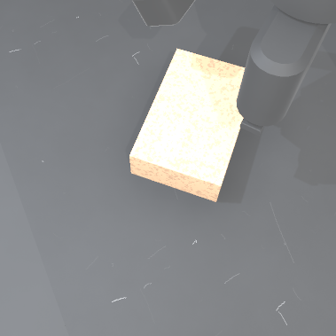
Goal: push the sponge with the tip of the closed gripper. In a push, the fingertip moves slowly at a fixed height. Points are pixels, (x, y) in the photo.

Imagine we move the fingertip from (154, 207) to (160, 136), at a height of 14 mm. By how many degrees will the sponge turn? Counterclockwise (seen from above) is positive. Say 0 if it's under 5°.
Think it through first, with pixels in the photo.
In the photo, it goes mostly up.
The center of mass is at (195, 121).
The push's line passes left of the center of mass.
Pushing up, left of the center of mass, turns it clockwise.
Answer: -19
